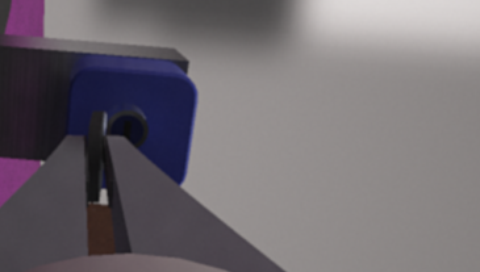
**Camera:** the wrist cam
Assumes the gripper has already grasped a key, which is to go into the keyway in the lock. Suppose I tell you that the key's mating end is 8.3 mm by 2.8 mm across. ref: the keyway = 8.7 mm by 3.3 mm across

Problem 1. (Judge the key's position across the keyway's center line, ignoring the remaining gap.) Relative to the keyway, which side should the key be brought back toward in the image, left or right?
Right
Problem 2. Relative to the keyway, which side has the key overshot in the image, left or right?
Left
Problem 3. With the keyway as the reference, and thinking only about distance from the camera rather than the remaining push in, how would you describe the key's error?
Closer to the camera than the target
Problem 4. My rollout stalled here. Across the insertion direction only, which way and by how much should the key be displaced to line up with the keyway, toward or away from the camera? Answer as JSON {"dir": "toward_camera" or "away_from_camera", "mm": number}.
{"dir": "away_from_camera", "mm": 9.0}
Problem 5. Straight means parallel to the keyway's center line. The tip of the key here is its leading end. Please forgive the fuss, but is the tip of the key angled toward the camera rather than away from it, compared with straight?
No
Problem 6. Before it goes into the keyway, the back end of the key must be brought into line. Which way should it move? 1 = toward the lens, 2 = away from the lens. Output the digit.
2
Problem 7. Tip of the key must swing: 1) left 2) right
1
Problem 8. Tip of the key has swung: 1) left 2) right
2
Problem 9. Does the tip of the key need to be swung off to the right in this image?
No.
